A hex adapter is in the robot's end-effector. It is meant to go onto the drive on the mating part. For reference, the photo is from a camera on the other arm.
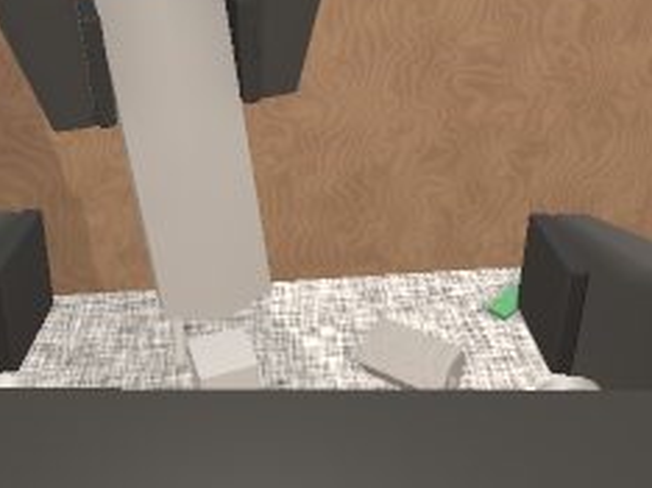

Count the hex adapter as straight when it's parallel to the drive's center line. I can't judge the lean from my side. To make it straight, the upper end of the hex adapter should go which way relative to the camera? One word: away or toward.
toward
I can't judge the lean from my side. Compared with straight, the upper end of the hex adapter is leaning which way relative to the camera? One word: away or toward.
away
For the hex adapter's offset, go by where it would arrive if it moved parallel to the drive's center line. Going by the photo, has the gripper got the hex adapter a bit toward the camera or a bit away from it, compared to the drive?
A bit away from the camera, 2 mm.
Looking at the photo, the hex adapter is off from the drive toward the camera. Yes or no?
No
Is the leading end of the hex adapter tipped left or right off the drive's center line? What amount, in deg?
Right, 5 deg
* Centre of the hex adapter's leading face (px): [213, 291]
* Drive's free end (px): [222, 351]
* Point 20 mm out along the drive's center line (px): [212, 248]
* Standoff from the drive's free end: 10 mm
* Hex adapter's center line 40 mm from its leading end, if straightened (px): [187, 46]
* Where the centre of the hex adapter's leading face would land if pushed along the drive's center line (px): [218, 341]
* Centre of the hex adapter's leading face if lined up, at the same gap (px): [217, 301]
